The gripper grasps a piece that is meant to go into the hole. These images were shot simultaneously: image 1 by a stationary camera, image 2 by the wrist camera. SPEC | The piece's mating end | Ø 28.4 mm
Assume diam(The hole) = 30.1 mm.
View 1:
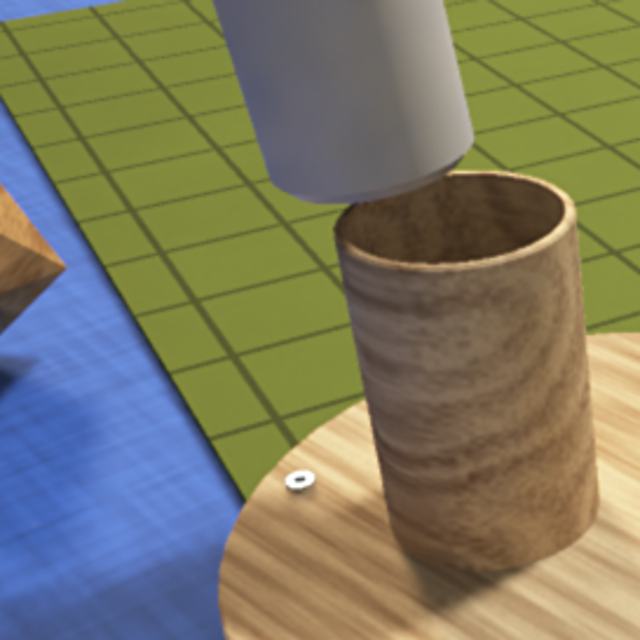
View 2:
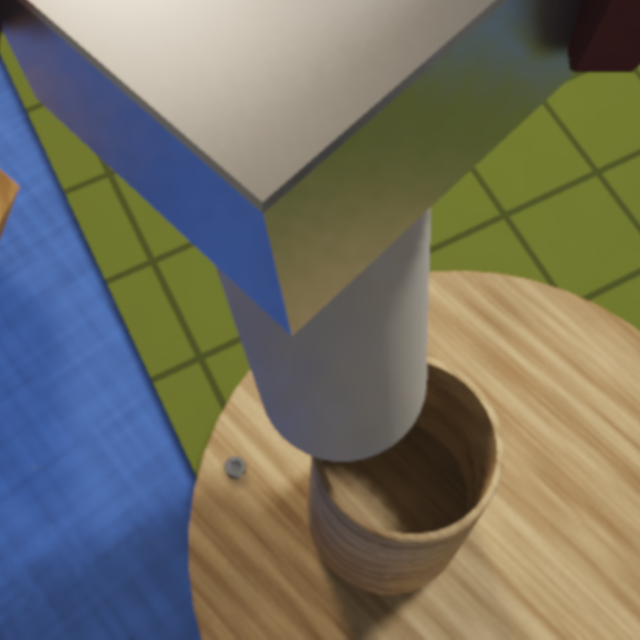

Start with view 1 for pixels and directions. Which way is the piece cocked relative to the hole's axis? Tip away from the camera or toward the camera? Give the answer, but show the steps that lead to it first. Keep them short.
If it were straight, the piece would be seen about 69° from end-on
It's seen about 72° from end-on
Its tail end leans 72 - 69 = 3° away from the camera, so its tip points toward the camera
Final answer: Toward

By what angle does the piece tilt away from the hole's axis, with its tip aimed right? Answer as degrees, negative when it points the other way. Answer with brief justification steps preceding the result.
Tip at (376, 169)
20 mm back along its center line: (335, 21)
If it were straight, that would be at (351, 21)
The difference has a component of 15.3 px left
At about 7.82 px/mm, that's 15.3 / 7.82 = 2.0 mm
Its tail end leans asin(2.0 / 20) = 6° that way, so its tip points right
Final answer: 6

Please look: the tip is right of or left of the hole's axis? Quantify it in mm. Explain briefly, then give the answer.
Tip at (376, 169), hole at (455, 215)
Gap along the axis ≈ 3.5 mm
Pushed straight in, it lands at (380, 192)
Its miss has a component of 70.3 px left
Scale that way ≈ 7.35 px/mm
Offset = 70.3 / 7.35 = 9.6 mm
Final answer: Left, 9.6 mm

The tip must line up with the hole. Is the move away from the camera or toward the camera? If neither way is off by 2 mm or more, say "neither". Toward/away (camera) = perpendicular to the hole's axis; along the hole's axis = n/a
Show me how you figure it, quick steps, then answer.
View 1: tip at (376, 169), hole at (455, 215)
View 2: tip at (342, 383), hole at (408, 443)
Let g be the gap along the axis, d the offset away from view 1's camera, and s the offset to the right in view 1
s ≈ -9.6 mm
In view 1 it looks 7.3 mm out along the axis: 0.92 g + 0.39 d + 0.01 s = 7.3
In view 2 it looks 5.6 mm out along the axis: 0.31 g + 0.83 d + 0.47 s = 5.6
Solving: g = 3.4 mm, d = 10.9 mm
Final answer: Toward
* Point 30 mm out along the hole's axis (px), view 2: (428, 382)
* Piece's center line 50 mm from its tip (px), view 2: (321, 244)
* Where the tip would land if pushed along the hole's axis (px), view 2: (341, 390)
